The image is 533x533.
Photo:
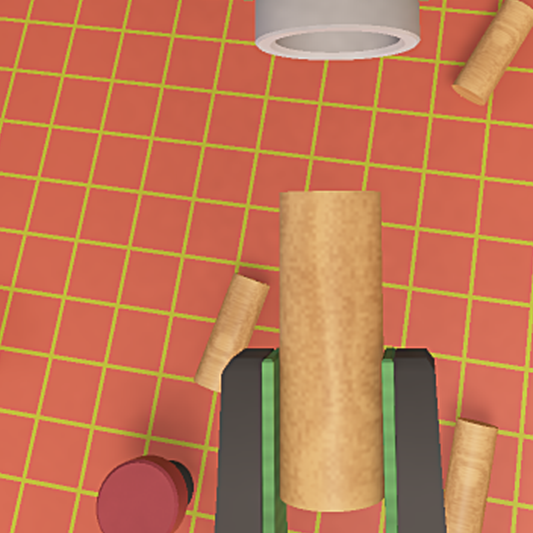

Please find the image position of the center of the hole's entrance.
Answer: (337, 45)
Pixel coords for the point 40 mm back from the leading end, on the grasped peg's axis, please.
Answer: (332, 470)
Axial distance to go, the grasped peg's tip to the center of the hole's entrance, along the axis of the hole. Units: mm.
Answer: 21.1 mm
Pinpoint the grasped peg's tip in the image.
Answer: (330, 192)
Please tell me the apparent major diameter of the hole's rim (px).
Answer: 125 px
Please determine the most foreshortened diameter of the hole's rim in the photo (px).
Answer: 25 px
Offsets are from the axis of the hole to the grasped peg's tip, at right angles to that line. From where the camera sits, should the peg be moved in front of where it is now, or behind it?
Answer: in front
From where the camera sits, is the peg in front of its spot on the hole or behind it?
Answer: behind
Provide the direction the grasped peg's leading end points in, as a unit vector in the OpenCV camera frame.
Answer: [-0.01, -0.99, 0.15]
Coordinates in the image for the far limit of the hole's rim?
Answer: (337, 57)
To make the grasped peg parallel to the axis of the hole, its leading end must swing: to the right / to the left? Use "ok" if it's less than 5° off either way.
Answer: ok
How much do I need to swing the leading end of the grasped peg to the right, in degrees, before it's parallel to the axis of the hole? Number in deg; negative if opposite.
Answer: 0
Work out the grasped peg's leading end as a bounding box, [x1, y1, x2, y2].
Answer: [279, 190, 380, 193]
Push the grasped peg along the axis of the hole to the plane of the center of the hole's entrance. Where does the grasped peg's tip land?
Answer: (327, 55)
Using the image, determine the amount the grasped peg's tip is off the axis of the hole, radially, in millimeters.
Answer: 7.8 mm
